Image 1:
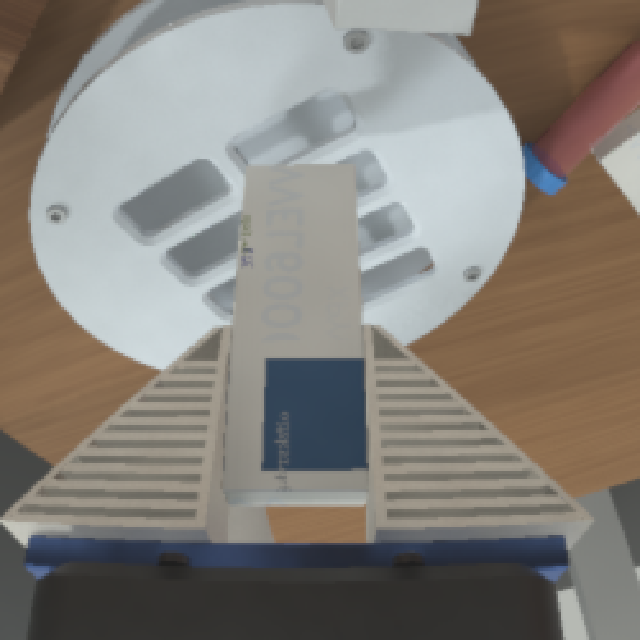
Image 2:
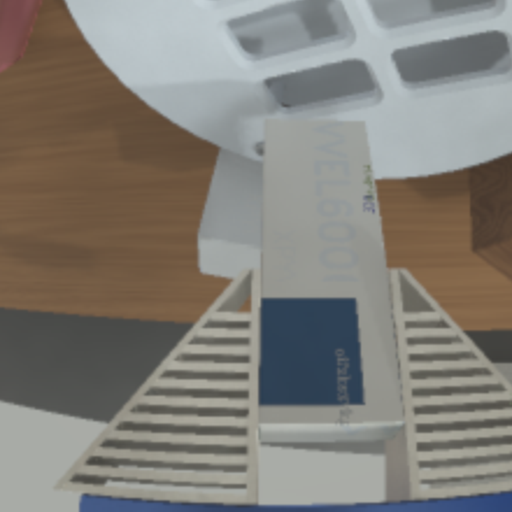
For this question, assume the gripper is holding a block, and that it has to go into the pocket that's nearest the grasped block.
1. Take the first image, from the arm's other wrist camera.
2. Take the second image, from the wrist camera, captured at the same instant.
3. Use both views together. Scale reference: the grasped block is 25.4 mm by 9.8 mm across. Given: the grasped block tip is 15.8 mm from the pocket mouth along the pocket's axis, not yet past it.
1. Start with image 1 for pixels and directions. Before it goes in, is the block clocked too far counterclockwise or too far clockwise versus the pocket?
clockwise
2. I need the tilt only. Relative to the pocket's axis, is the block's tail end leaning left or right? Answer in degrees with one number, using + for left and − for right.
9
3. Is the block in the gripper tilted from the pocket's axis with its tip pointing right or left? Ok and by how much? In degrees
9 degrees right
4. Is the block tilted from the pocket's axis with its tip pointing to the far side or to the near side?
Near side
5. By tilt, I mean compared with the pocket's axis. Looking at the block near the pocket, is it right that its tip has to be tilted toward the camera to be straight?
No
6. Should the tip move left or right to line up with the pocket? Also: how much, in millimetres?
0.7 mm right
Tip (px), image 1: (300, 177)
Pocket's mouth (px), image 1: (295, 138)
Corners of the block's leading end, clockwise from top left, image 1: (245, 164), (355, 163), (353, 191), (249, 193)
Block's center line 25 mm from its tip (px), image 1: (299, 260)
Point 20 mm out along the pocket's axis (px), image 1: (305, 185)
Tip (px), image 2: (314, 133)
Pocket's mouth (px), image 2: (318, 92)
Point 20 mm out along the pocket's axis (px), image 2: (309, 148)
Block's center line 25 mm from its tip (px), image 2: (318, 208)
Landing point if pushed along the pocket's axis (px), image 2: (320, 90)
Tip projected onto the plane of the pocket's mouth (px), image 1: (293, 141)
